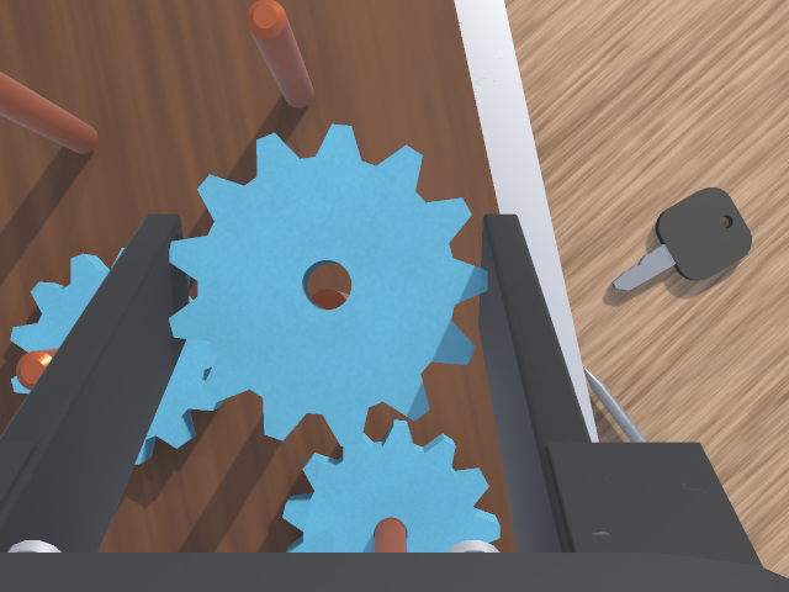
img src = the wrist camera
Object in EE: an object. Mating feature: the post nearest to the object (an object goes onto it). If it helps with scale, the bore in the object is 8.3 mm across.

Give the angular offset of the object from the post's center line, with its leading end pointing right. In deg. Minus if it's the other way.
0
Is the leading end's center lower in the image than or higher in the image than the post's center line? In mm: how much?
higher, 4 mm
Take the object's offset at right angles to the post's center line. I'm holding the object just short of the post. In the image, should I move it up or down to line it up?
down
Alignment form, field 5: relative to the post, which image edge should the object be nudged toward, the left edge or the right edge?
Left edge
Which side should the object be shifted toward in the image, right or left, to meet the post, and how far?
Left, 1 mm
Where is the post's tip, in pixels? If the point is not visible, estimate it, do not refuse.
(327, 309)
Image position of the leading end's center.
(330, 286)
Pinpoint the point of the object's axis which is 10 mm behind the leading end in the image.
(326, 285)
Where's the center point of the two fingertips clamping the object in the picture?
(333, 273)
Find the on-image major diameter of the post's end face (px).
24 px
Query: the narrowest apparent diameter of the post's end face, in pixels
24 px
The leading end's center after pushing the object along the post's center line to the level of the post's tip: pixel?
(334, 287)
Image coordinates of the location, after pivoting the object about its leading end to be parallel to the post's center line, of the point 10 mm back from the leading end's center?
(326, 285)
